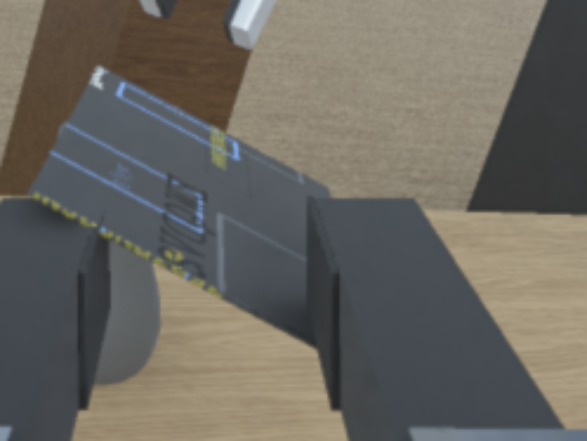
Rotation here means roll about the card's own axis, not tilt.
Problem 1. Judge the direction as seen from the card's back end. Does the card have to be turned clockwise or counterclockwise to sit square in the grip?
counterclockwise
